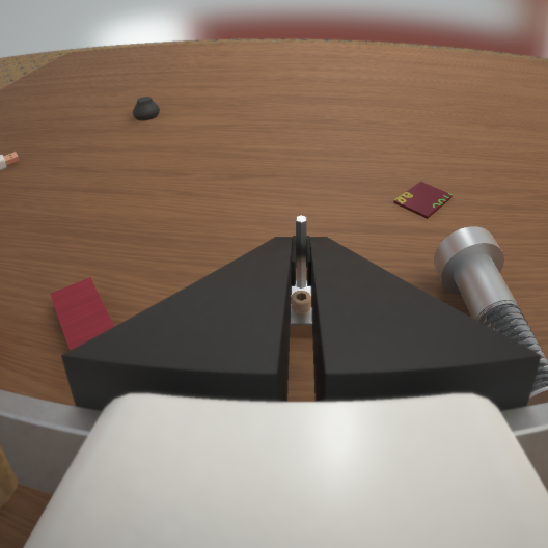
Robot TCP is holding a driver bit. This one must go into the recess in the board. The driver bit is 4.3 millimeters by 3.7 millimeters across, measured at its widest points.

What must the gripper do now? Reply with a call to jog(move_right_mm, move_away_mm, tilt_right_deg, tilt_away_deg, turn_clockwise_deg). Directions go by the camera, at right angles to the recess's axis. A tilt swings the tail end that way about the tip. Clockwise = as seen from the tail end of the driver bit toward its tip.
jog(0.0, -0.2, 0, 0, 0)
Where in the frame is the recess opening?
[301, 296]
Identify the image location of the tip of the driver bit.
[301, 285]
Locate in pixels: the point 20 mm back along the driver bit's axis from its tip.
[301, 246]
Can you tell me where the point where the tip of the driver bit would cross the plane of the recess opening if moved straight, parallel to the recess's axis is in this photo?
[301, 296]
